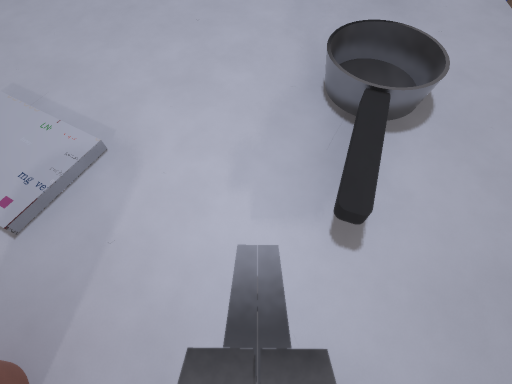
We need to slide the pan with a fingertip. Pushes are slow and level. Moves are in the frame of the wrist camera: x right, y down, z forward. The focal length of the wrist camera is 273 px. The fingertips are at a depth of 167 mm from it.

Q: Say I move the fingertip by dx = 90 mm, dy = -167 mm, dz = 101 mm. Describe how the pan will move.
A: It slides, and turns clockwise by about 25° (seen from above).
